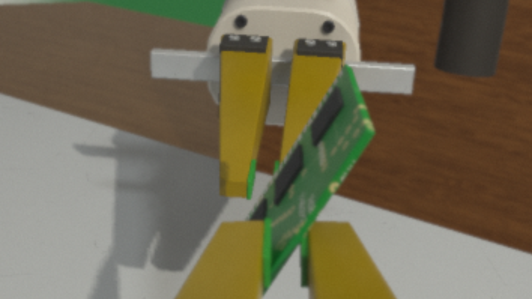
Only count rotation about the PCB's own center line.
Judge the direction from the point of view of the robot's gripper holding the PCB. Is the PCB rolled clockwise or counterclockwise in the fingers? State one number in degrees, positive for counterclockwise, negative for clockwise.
-31.3
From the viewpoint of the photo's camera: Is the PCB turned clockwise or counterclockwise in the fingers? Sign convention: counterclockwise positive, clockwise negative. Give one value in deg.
-31.3
